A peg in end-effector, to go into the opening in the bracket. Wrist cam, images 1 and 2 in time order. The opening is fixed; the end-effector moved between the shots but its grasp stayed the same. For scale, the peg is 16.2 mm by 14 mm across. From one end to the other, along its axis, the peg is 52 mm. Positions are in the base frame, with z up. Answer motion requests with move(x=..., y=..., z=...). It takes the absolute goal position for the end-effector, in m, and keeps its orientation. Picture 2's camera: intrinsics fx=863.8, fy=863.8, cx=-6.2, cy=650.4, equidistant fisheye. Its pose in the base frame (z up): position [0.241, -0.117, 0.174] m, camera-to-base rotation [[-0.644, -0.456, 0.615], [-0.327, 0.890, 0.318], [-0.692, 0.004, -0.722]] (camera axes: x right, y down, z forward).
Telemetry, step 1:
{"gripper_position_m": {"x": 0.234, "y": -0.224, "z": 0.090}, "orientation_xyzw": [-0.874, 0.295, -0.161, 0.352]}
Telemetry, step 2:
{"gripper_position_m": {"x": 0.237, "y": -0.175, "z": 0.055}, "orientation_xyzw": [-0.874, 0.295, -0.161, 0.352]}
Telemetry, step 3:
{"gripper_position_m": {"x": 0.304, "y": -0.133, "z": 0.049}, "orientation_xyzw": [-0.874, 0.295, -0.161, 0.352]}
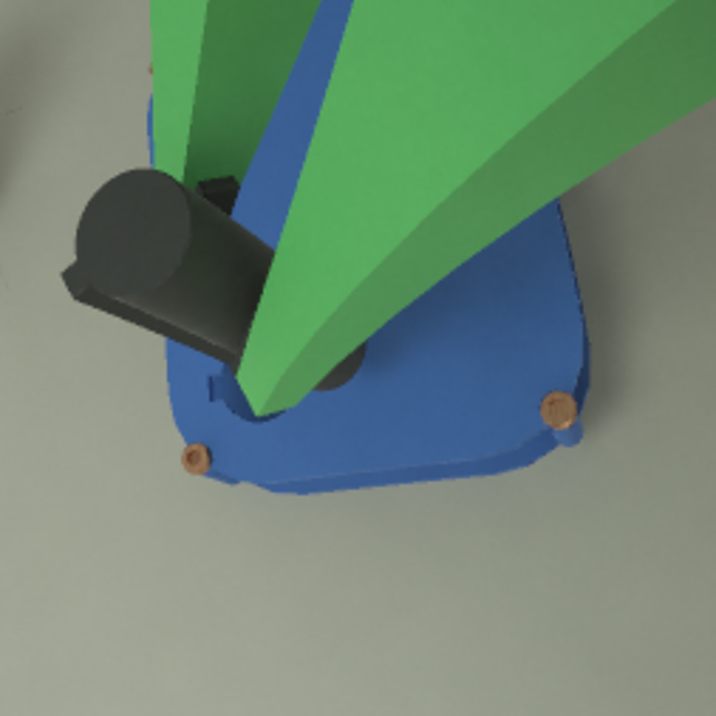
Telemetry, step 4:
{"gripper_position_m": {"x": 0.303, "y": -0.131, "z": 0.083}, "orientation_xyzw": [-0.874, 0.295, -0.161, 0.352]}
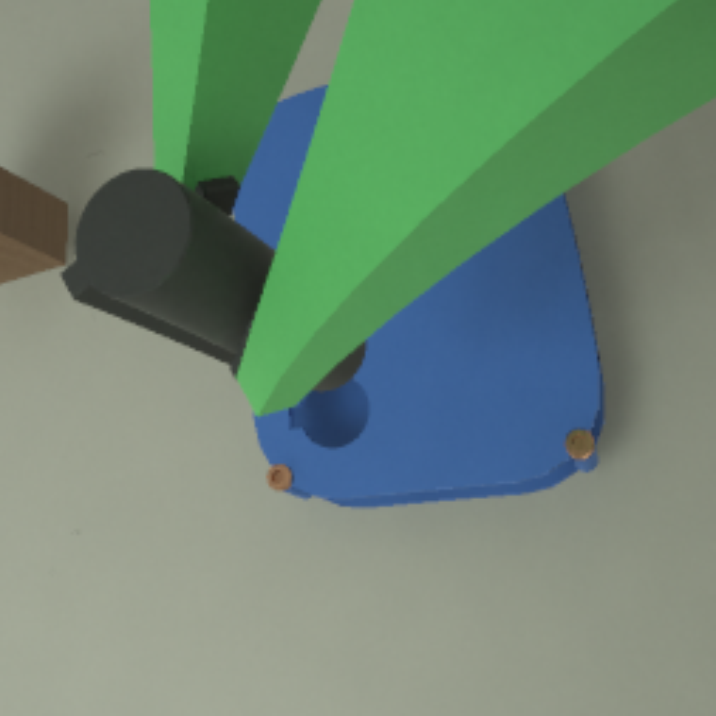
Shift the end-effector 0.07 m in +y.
move(x=0.303, y=-0.061, z=0.083)
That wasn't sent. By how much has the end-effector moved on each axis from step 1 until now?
{"x": 0.069, "y": 0.093, "z": -0.007}
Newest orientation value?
[-0.874, 0.295, -0.161, 0.352]
